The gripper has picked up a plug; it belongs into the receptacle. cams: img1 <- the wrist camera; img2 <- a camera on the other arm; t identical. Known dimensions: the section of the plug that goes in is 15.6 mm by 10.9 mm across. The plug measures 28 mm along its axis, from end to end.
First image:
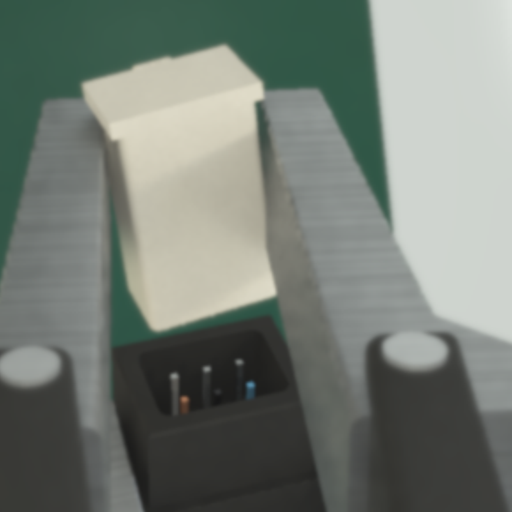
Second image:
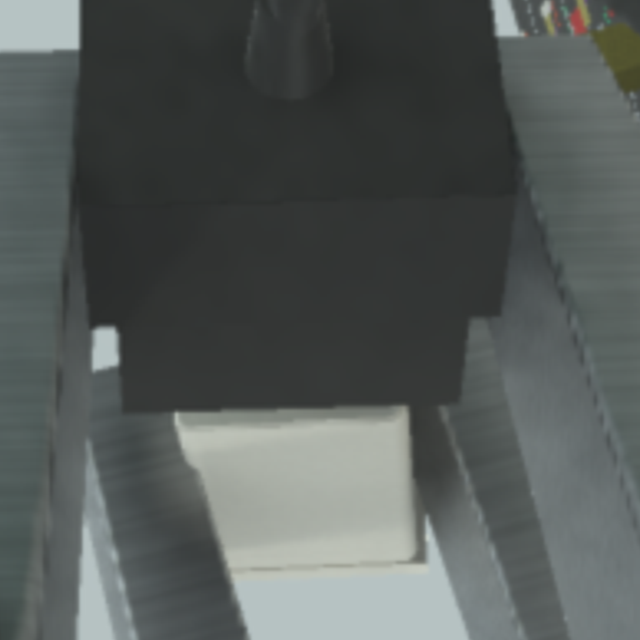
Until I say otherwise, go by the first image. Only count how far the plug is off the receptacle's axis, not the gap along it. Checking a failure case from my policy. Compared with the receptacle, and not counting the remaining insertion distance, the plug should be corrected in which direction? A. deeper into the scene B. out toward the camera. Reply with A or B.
B
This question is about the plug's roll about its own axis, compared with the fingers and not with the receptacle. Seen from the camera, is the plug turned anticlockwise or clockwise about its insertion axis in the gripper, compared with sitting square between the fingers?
Anticlockwise
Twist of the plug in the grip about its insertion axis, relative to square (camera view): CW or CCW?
CCW
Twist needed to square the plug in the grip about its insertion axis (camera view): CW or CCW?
CW
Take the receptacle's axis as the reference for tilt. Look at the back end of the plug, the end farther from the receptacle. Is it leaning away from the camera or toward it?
Away
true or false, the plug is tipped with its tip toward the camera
true
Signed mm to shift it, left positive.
-1 mm
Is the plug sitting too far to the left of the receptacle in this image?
Yes
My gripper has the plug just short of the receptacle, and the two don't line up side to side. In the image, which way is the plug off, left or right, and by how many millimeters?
Left, 1 mm
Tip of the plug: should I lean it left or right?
Left.
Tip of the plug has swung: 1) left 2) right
2
